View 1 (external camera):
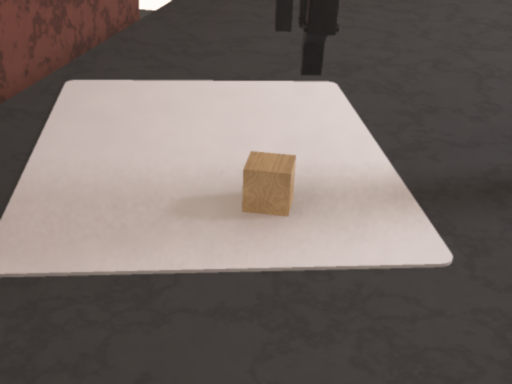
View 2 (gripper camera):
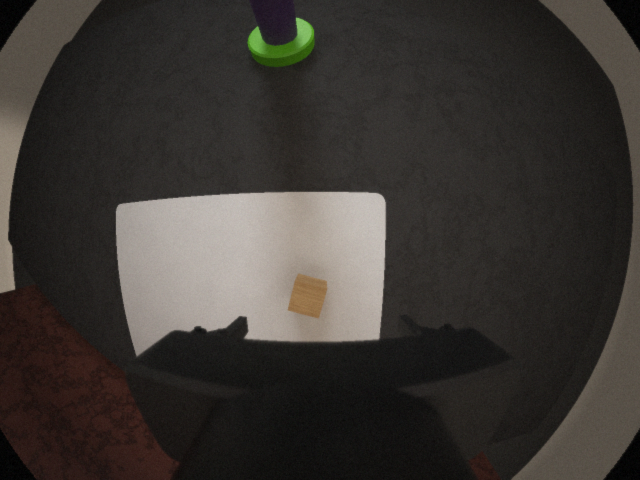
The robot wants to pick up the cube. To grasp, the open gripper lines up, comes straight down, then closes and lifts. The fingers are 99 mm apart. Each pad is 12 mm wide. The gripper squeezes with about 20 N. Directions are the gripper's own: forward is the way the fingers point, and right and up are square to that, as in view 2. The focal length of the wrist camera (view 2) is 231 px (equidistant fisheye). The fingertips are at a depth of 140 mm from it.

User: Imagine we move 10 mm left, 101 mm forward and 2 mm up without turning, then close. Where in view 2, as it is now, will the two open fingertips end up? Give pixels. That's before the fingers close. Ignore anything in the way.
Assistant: [267, 283] and [359, 283]

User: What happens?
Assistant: It's held firmly, and lifts cleanly.

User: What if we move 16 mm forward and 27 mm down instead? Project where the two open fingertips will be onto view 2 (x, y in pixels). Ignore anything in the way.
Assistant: [257, 347] and [388, 346]
